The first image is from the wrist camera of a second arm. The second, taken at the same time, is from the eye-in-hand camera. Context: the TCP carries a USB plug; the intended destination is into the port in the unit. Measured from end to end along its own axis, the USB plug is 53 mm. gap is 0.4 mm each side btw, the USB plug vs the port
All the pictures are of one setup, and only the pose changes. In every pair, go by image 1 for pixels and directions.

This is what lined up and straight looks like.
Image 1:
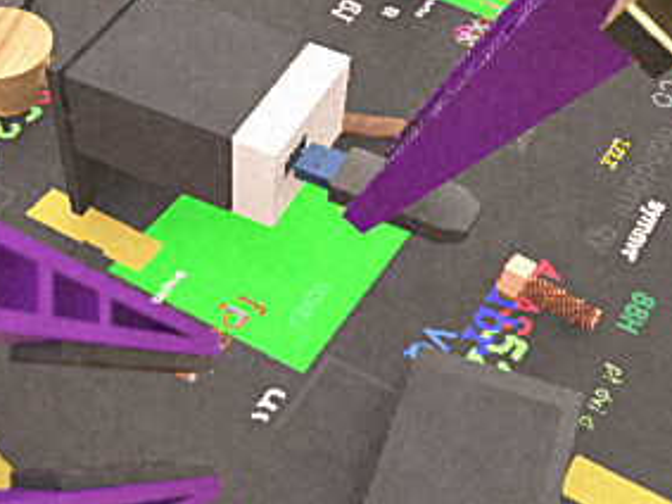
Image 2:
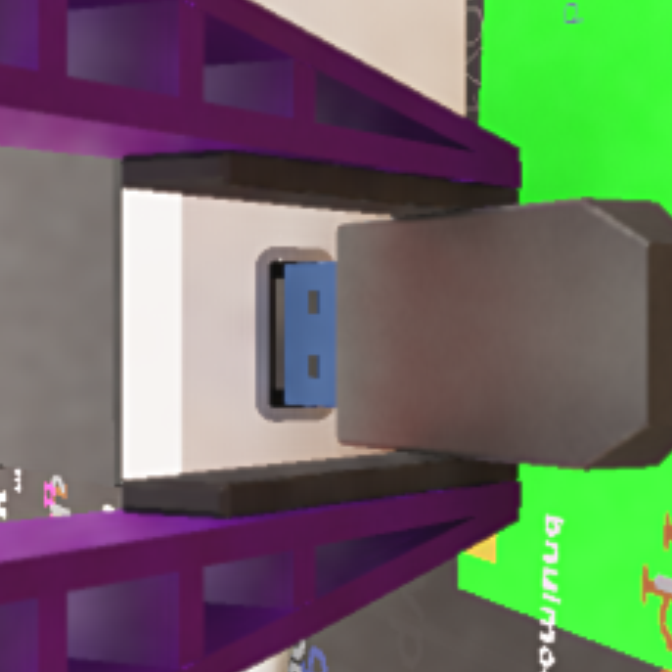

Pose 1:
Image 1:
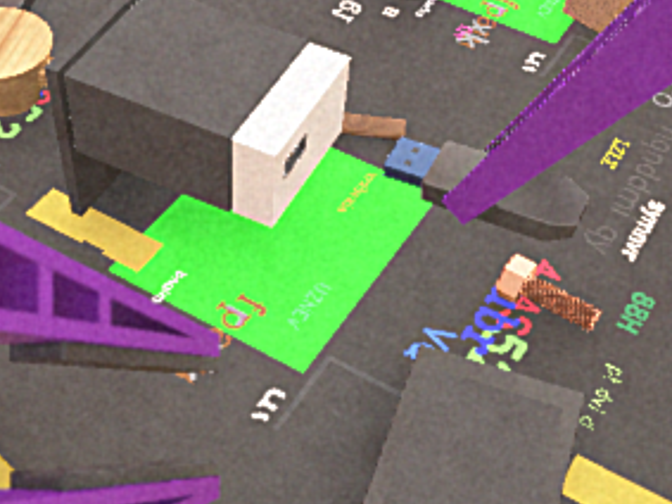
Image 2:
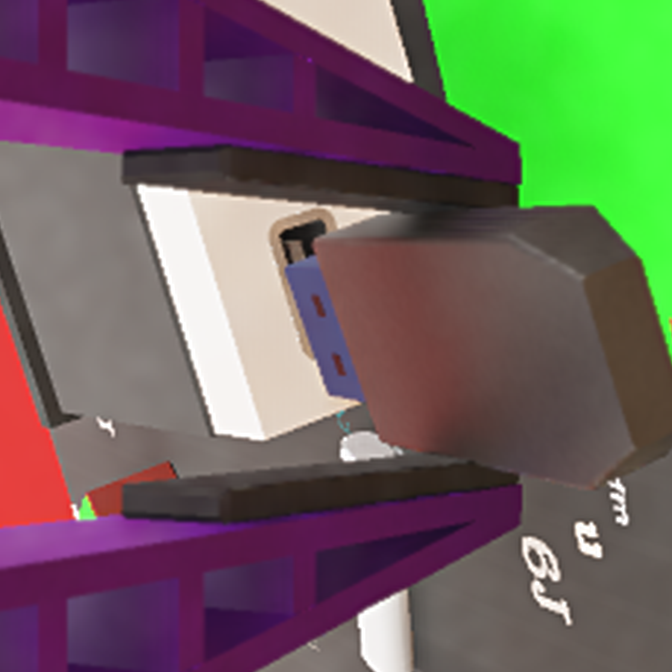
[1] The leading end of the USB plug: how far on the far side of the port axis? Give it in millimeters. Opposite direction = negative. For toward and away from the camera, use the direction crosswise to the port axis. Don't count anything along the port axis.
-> -8.4

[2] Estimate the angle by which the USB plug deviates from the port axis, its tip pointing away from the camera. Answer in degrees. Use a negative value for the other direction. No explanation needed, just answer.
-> 2.5

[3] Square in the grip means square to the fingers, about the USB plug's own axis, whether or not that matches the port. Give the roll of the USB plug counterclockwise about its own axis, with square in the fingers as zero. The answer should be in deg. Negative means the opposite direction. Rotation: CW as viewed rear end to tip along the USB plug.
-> 20.9

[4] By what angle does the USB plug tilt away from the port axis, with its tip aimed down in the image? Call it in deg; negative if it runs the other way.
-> 2.2

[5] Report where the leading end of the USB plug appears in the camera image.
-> (391, 156)

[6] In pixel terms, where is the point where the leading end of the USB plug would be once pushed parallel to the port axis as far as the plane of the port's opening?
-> (297, 121)

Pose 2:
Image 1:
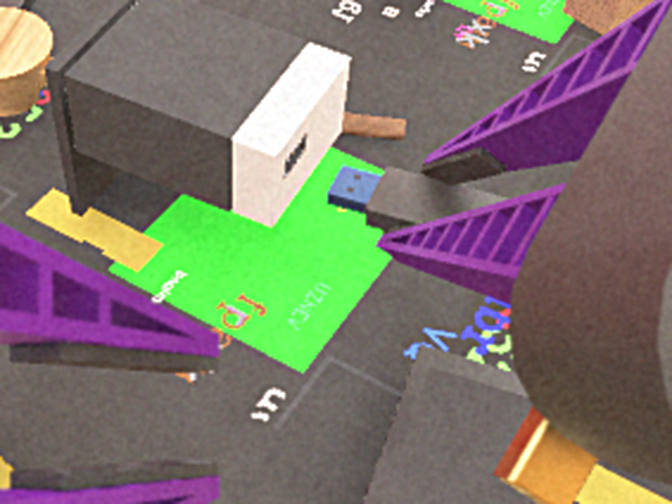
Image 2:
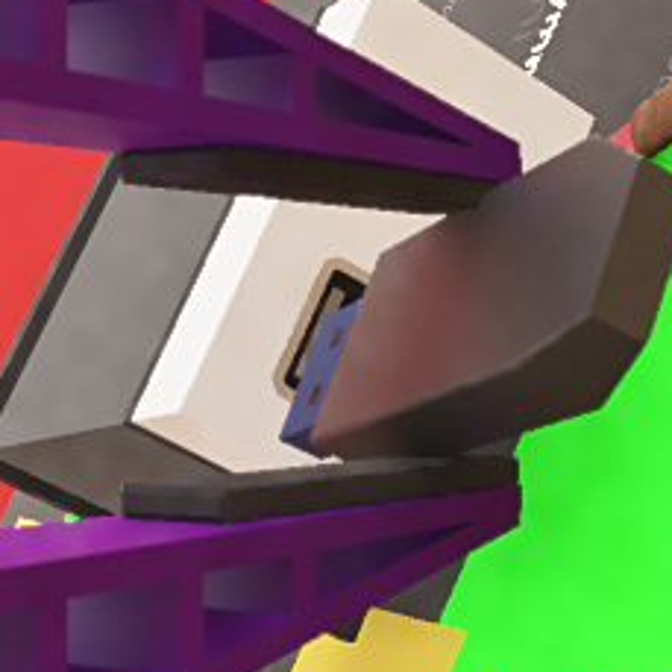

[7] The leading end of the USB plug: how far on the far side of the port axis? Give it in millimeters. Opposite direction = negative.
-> -9.8

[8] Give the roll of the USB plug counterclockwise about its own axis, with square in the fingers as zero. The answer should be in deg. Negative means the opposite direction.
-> -25.8

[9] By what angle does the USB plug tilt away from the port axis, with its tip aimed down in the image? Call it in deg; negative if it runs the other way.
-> 5.1

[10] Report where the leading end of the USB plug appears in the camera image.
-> (334, 184)

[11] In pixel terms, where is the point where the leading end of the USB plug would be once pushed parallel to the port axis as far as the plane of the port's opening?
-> (281, 163)
